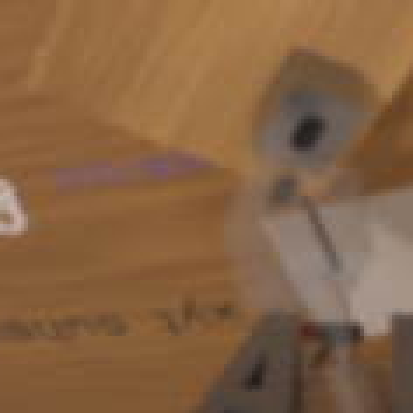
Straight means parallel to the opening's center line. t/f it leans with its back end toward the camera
false
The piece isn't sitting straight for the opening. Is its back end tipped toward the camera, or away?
Away
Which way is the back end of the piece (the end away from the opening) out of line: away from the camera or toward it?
Away from the camera
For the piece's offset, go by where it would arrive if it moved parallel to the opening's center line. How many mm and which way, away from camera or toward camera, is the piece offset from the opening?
1.9 mm toward the camera.
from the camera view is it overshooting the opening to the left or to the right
to the left
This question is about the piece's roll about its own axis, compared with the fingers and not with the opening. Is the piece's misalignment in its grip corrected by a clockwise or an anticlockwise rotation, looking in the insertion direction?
Anticlockwise
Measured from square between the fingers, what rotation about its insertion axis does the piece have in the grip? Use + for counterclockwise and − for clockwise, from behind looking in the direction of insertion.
-21°
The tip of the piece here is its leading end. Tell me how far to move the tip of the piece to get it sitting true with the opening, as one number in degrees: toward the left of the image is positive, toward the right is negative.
-11°
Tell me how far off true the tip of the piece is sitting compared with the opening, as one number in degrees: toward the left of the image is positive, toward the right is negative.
11°
